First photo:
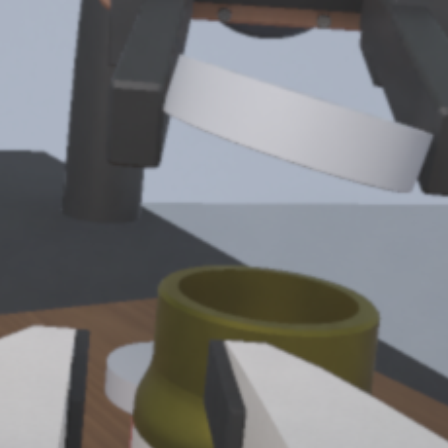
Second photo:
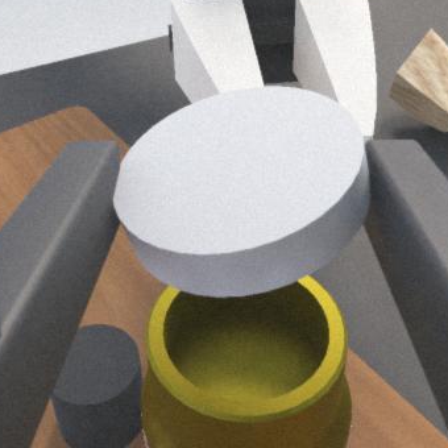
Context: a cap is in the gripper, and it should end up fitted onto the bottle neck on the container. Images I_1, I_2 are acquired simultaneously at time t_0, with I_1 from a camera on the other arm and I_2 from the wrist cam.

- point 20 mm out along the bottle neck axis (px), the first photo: (275, 209)
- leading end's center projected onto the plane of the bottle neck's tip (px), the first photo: (267, 303)

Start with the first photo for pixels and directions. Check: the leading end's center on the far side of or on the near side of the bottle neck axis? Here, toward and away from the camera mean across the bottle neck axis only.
near side

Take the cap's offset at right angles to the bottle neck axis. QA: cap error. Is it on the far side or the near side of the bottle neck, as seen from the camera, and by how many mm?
Near side, 7 mm
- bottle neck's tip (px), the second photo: (245, 326)
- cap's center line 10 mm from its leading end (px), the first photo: (298, 105)
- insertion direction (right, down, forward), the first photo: [-0.07, 0.99, 0.13]
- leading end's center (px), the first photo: (283, 148)
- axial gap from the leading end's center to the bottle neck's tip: 35 mm
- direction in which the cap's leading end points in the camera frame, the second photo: [0.26, 0.79, 0.56]
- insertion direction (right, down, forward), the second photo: [0.03, 0.82, 0.58]
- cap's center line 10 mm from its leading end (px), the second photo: (236, 168)
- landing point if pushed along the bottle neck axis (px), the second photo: (246, 303)

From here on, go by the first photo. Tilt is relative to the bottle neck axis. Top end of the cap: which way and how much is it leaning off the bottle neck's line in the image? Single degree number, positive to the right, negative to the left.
13°

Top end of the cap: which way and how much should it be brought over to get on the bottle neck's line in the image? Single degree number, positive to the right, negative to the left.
-13°
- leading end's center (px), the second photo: (246, 200)
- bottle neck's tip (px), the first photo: (267, 294)
